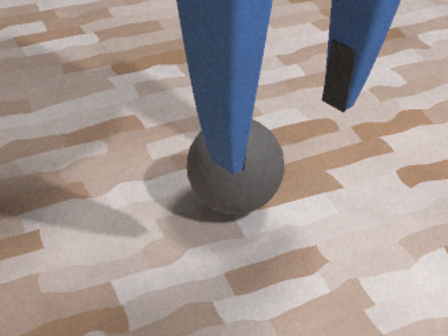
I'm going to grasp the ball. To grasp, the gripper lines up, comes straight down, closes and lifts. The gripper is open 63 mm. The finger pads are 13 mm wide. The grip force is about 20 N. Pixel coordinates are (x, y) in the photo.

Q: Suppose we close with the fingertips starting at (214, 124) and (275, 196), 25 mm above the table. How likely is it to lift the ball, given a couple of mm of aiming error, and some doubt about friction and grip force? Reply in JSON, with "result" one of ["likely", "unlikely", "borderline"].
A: {"result": "likely"}
